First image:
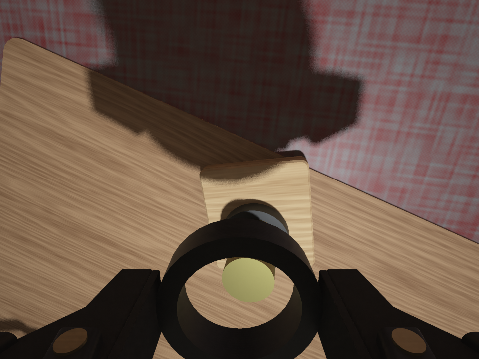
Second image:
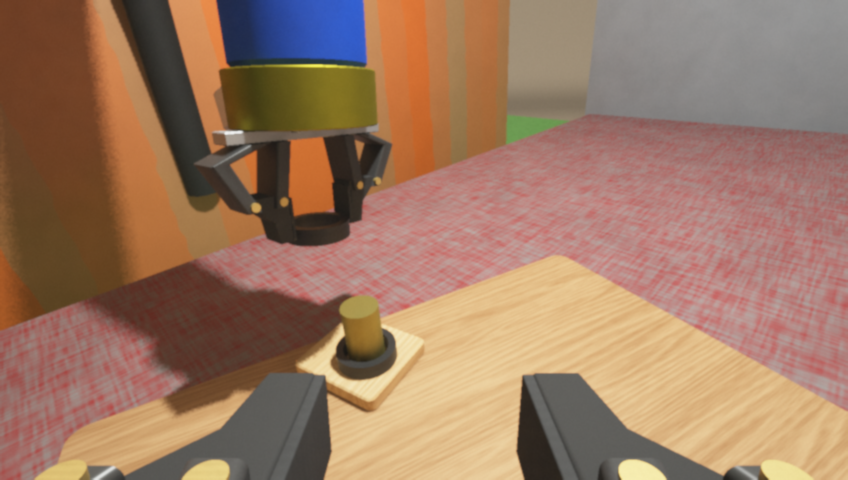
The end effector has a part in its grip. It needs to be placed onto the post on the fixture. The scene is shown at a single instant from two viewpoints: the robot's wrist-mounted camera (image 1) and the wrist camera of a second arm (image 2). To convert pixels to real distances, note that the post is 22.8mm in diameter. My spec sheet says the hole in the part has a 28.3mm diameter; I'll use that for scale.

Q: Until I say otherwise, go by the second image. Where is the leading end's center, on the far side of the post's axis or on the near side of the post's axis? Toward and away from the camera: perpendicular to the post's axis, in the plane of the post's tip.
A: far side

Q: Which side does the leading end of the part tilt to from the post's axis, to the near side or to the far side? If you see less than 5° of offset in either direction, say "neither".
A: near side

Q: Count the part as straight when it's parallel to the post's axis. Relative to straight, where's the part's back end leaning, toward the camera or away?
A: It's leaning away from the camera.

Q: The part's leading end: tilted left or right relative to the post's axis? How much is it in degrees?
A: left, 5°

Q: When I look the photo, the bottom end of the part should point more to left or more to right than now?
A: right

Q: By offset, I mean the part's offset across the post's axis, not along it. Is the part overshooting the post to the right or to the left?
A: left

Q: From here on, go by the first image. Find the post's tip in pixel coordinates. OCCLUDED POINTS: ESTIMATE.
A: (247, 280)

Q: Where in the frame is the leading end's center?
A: (239, 284)

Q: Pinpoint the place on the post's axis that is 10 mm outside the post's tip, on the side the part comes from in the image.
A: (245, 297)

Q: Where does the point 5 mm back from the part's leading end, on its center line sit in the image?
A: (239, 297)

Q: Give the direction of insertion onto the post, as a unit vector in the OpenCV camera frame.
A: [0.14, -0.32, 0.94]

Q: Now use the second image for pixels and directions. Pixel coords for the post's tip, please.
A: (359, 306)

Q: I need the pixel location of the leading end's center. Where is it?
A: (318, 235)

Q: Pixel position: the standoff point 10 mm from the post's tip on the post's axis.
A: (356, 292)

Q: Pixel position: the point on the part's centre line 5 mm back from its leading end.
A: (317, 227)

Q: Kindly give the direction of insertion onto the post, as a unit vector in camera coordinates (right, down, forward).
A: [0.07, 0.89, 0.45]

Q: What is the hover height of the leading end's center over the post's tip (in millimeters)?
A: 38 mm

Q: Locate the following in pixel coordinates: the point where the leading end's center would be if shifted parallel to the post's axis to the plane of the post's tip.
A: (329, 289)

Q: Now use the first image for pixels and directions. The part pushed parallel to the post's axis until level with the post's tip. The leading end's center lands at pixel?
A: (252, 218)
